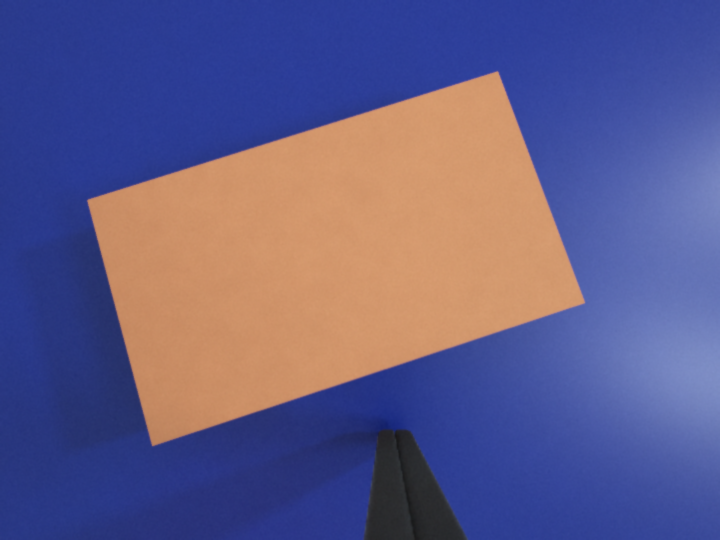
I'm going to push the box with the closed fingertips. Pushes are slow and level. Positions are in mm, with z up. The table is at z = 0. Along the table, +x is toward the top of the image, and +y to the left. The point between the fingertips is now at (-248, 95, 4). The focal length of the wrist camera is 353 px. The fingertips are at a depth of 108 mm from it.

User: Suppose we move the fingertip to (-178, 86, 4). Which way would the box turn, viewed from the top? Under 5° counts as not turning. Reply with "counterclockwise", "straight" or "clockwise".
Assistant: counterclockwise

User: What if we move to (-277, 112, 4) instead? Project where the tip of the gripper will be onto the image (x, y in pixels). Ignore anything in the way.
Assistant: (336, 539)

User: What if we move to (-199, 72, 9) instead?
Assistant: (468, 274)

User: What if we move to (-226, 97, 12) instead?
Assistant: (389, 367)

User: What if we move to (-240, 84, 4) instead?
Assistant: (428, 409)

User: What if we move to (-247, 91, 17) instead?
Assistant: (415, 451)
